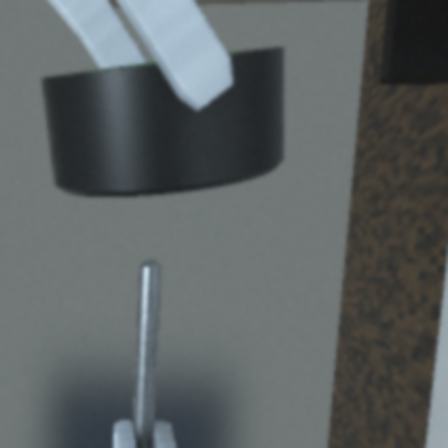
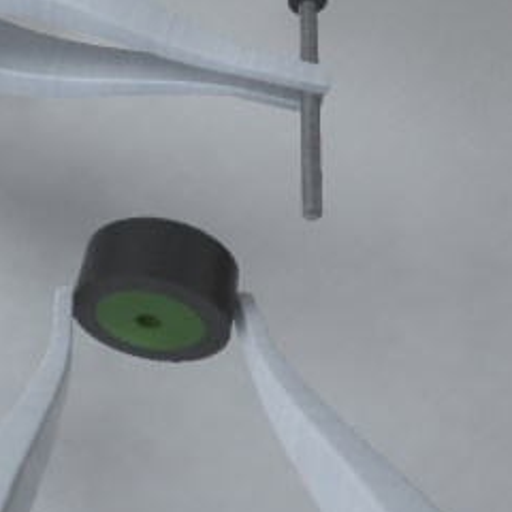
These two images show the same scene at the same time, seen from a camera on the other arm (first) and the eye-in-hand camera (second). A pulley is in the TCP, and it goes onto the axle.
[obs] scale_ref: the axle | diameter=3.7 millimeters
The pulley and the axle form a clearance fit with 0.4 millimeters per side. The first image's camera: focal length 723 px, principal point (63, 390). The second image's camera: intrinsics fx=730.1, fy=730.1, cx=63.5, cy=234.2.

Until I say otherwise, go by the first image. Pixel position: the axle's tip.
(150, 260)
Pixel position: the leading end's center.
(166, 175)
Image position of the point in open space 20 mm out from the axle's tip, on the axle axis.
(156, 128)
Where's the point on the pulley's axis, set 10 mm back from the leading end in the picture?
(160, 85)
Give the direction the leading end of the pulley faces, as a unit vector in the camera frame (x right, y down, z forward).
[0.12, 0.91, 0.41]
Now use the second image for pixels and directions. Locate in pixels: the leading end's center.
(161, 262)
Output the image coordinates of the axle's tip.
(312, 218)
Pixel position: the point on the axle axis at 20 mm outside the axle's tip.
(314, 317)
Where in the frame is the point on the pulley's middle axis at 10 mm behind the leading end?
(151, 309)
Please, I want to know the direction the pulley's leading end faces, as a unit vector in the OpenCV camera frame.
[0.25, -0.79, 0.57]
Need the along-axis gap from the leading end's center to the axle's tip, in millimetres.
14 mm
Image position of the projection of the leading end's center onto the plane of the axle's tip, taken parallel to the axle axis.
(167, 196)
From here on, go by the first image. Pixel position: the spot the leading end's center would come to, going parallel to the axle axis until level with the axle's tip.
(160, 290)
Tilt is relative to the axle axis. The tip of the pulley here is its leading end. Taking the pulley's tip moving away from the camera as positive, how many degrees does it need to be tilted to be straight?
-7°
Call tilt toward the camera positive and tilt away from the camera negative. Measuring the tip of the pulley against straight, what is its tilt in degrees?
-7°
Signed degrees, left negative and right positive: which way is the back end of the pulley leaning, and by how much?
-6°
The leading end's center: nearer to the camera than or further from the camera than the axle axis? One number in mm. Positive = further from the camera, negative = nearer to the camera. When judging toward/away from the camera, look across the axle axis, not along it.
-27
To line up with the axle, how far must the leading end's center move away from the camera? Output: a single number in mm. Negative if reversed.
27
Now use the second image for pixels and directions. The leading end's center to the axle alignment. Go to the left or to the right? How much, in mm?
Right, 26 mm
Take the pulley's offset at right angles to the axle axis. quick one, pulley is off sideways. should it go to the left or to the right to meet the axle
to the right
